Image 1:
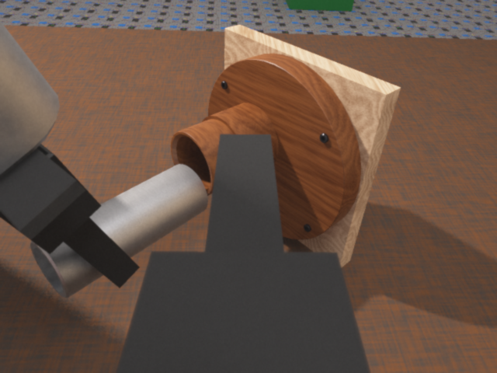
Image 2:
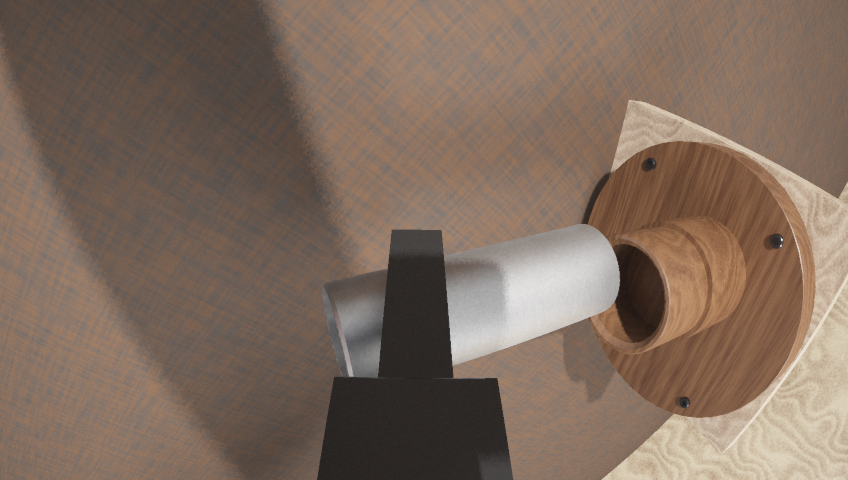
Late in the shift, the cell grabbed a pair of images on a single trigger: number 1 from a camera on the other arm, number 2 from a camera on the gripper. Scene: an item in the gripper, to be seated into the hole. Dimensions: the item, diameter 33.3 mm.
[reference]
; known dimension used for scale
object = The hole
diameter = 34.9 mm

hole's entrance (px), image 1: (190, 165)
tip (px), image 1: (189, 188)
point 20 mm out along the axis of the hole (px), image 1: (162, 177)
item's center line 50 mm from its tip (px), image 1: (120, 228)
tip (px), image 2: (587, 268)
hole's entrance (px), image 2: (621, 295)
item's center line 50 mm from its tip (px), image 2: (466, 305)
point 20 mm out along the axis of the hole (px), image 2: (579, 307)
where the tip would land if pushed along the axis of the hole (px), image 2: (590, 268)
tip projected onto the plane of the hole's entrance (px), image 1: (191, 187)

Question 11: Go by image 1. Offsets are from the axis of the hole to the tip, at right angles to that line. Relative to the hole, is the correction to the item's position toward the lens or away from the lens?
Toward the lens

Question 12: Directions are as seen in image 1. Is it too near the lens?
No

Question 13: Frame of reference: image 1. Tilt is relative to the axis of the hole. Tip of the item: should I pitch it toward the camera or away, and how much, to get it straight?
Toward, 4°

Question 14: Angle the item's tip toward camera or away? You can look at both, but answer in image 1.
toward

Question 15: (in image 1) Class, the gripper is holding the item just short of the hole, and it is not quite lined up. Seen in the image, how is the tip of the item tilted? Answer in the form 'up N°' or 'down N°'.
up 3°

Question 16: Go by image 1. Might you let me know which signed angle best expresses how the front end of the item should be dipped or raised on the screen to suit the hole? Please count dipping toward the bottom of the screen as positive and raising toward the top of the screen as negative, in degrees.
+3°
